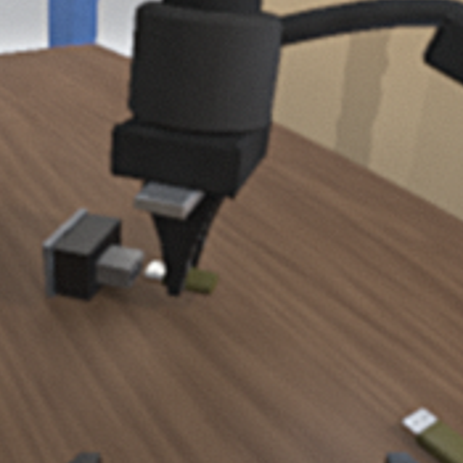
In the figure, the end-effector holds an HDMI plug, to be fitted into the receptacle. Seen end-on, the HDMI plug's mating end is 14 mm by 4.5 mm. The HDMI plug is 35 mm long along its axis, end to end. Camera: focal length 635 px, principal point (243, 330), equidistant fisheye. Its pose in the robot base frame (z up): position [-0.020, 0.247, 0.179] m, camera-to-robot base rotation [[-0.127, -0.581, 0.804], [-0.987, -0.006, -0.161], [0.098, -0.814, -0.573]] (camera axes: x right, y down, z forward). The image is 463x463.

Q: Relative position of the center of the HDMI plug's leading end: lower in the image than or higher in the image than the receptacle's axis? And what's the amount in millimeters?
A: Higher, 1.1 mm

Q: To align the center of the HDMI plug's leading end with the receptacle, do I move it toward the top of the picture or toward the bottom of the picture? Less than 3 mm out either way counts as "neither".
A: neither

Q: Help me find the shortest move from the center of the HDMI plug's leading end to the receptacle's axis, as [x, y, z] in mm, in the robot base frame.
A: [-0.6, 0.2, -0.8]

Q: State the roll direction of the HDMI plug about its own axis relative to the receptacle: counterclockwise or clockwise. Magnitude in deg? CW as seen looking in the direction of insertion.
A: Unclear from this view: probably between 9° clockwise and 36° counterclockwise. A closer look or another angle would help.

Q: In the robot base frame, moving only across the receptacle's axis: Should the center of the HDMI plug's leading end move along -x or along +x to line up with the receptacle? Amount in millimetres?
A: Hard to tell from this view: probably between 4.0 mm -x and 7.0 mm +x. A closer look or another angle would help.

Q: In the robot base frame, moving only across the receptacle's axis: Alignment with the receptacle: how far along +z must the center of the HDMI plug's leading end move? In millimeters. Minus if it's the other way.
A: -0.8

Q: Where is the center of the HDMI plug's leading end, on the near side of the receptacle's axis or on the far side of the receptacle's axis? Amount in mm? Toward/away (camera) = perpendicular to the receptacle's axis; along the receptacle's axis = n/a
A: Hard to tell from this view: somewhere between 14.0 mm to the near side and 5.0 mm to the far side. A closer look or another angle would help.

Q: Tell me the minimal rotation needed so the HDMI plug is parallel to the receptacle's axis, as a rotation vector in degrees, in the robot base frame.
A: [-1, 0, 1]
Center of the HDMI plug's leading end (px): (149, 269)
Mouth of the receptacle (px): (136, 269)
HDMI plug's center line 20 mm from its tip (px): (186, 278)
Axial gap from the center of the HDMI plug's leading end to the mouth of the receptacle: 6.9 mm
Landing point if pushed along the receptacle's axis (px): (137, 267)
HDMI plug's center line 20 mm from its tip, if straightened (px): (186, 277)
